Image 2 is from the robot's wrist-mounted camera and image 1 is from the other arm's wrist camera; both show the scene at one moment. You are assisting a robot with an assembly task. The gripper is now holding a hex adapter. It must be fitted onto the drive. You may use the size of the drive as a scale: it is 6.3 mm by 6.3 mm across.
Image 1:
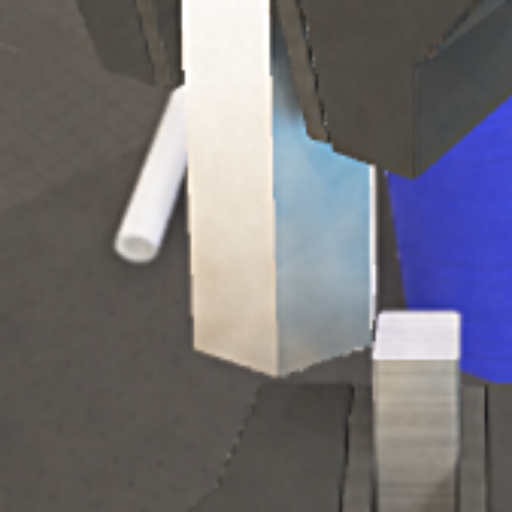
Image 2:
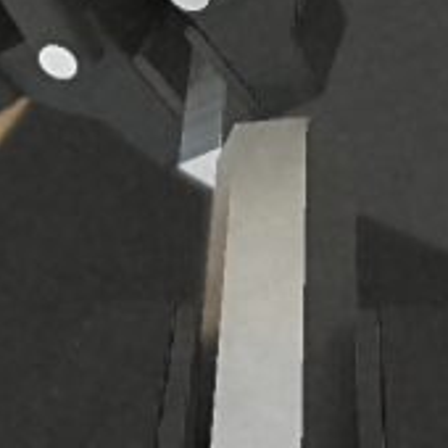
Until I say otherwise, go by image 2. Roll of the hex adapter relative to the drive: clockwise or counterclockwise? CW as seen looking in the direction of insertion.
Clockwise

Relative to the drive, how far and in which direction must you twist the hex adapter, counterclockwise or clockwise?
Twist it 27° counterclockwise.

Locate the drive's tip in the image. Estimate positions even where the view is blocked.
[217, 168]

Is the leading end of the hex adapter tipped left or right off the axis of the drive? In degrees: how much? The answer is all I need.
0°

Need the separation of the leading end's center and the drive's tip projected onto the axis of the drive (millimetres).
1 mm

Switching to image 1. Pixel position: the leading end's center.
[288, 321]

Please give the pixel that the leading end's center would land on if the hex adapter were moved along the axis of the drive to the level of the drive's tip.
[289, 336]

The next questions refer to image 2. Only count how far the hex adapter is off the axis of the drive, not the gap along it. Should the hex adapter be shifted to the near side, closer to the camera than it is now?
No

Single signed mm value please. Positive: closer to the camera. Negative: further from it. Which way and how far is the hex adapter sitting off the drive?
7

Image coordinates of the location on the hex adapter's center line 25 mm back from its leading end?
[275, 411]

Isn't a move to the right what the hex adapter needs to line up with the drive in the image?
No

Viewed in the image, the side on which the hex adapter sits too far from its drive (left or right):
Right

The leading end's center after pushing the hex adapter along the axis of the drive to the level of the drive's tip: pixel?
[284, 140]

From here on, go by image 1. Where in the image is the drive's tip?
[417, 335]

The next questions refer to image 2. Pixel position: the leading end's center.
[284, 150]

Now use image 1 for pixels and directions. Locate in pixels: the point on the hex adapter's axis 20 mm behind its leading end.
[283, 68]

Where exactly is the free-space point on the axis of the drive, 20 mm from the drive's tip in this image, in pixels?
[415, 82]

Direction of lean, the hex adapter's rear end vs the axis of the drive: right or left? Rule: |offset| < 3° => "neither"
neither
